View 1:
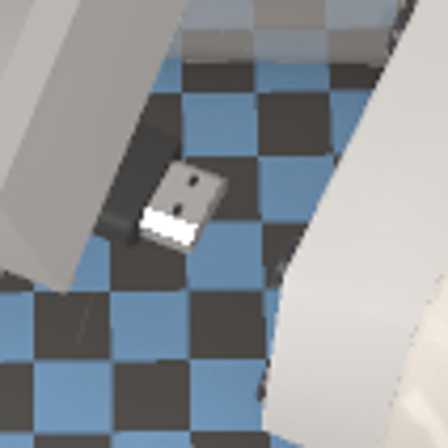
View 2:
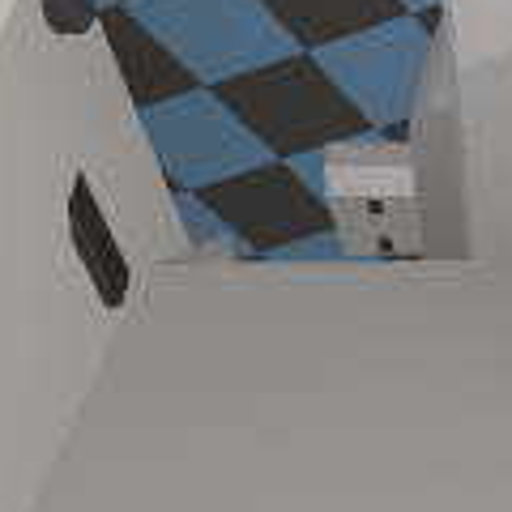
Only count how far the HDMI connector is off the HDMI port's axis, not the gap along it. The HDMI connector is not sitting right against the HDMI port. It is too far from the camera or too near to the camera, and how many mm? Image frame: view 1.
Too far from the camera, by 4 mm.
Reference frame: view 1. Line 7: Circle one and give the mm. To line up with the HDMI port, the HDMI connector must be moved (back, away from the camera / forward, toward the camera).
Forward, toward the camera, 4 mm
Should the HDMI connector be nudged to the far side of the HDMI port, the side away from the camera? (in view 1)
No
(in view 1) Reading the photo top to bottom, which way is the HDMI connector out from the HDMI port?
Toward the bottom
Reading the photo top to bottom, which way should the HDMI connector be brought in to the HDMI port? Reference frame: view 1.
Toward the top
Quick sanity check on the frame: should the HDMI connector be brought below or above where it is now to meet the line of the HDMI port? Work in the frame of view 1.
Above
